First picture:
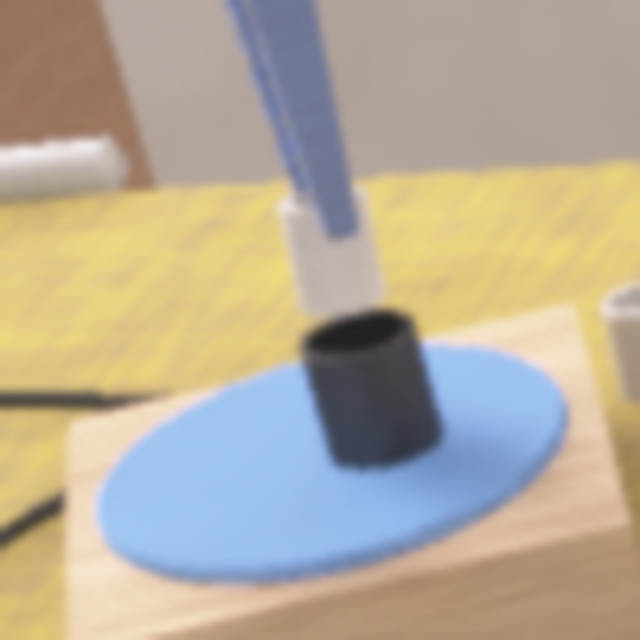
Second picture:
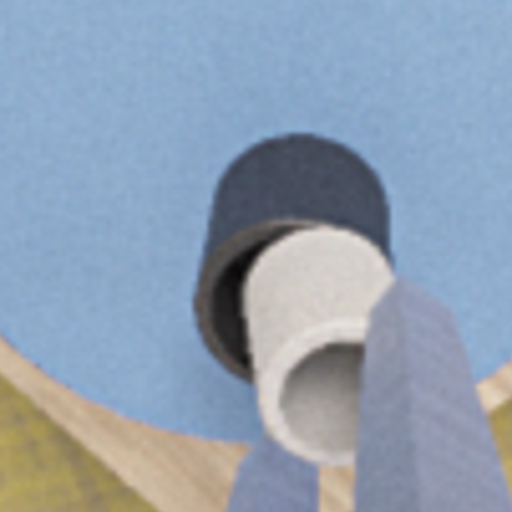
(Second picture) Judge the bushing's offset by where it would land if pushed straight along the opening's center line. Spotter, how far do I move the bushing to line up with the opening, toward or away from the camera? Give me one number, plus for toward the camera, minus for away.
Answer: -4 mm

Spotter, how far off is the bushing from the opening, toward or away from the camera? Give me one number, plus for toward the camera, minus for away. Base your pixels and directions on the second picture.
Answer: +4 mm

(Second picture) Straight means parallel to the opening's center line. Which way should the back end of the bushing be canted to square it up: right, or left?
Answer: It should be canted left.

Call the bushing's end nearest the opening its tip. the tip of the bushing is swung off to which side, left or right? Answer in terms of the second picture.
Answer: left

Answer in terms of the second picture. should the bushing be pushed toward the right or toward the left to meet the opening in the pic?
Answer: toward the left

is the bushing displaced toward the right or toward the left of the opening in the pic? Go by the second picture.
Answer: toward the right

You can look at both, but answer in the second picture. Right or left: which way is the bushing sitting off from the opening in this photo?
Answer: right
